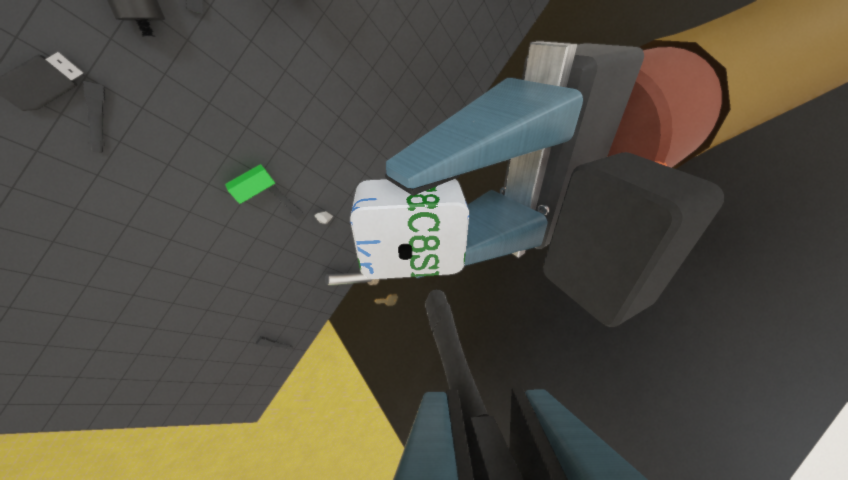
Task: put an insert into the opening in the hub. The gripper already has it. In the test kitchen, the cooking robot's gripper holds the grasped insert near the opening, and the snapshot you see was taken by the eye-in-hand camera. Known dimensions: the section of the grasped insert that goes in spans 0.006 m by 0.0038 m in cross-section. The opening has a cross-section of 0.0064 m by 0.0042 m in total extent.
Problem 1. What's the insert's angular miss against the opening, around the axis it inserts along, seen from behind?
21 degrees clockwise
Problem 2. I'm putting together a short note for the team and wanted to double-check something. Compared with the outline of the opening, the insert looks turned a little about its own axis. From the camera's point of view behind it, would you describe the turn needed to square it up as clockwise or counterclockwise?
Counterclockwise
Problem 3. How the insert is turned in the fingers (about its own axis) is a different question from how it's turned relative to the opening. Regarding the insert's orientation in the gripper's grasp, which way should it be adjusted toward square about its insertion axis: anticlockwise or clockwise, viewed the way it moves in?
Anticlockwise
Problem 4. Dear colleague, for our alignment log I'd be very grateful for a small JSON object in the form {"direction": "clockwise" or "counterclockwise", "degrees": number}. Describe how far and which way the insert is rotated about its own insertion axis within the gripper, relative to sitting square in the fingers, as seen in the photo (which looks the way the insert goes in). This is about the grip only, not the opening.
{"direction": "clockwise", "degrees": 21}
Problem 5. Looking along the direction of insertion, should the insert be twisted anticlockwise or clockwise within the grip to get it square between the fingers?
anticlockwise
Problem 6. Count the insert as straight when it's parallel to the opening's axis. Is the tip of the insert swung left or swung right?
It's swung left.
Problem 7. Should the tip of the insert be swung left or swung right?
It should be swung right.
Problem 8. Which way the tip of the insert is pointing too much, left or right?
It points too much to the left.
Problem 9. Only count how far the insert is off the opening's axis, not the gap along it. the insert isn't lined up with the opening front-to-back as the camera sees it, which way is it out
forward, toward the camera
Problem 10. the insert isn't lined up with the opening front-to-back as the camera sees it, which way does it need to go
back, away from the camera
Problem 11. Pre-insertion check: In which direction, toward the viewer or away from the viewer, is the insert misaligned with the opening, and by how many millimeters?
Toward the viewer, 3 mm
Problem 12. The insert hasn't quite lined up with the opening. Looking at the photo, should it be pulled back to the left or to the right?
It should be pulled back to the left.
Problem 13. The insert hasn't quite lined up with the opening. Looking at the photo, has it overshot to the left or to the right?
It has overshot to the right.
